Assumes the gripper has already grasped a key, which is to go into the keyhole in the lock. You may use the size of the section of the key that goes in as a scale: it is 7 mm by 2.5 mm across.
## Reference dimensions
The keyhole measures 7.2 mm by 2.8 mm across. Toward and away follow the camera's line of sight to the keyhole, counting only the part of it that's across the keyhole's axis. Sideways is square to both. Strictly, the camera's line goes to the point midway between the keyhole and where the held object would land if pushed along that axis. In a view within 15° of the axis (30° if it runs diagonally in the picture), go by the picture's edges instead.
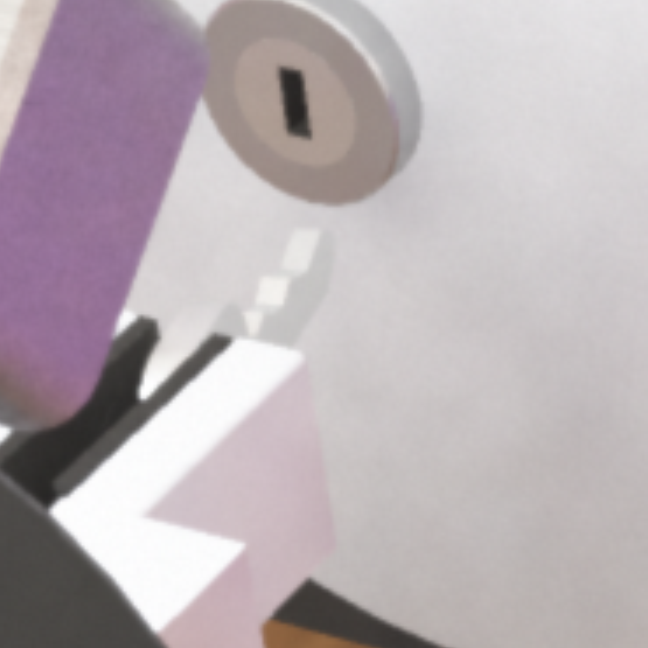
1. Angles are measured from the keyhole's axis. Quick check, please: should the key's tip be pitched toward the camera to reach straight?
Yes
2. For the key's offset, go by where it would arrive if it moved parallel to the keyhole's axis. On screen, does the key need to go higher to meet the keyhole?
Yes
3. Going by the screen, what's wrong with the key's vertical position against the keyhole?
It's low
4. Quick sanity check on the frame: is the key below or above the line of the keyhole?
Below
